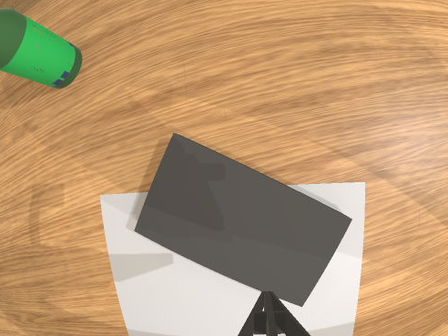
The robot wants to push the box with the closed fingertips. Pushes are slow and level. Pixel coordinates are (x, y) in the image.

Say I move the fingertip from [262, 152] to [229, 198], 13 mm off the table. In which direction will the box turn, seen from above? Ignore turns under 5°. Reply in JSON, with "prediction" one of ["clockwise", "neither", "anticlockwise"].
{"prediction": "anticlockwise"}
